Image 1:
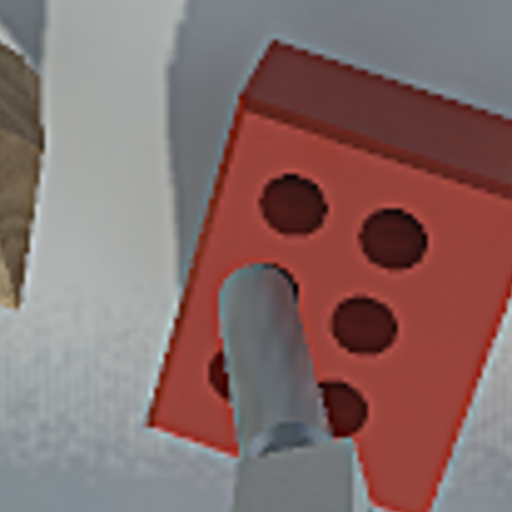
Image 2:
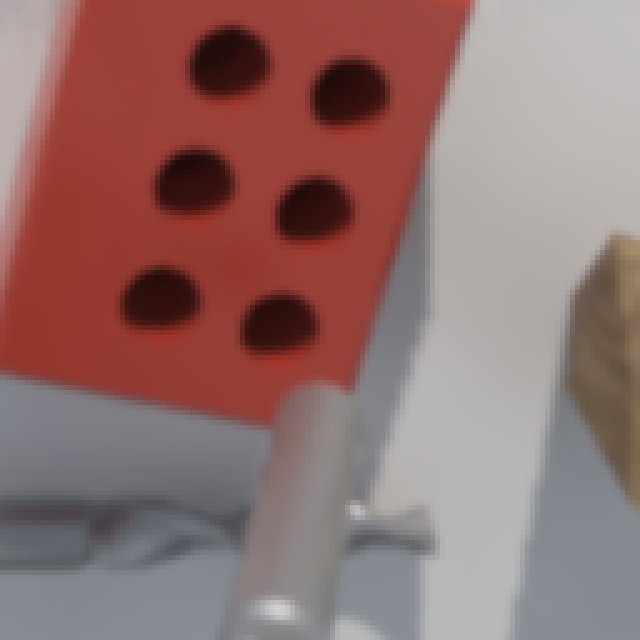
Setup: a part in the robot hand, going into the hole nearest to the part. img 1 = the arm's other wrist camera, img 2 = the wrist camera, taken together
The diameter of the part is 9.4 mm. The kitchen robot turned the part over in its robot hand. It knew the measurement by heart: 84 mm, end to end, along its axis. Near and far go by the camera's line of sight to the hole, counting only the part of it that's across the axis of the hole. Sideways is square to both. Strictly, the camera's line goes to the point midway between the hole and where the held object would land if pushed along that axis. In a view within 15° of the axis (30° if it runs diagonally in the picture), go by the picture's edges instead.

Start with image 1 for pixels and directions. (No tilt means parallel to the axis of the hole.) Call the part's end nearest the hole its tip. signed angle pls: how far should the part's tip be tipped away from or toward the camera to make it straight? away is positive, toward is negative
-12°

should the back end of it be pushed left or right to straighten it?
left

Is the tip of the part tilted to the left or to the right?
The tip is tilted to the left.
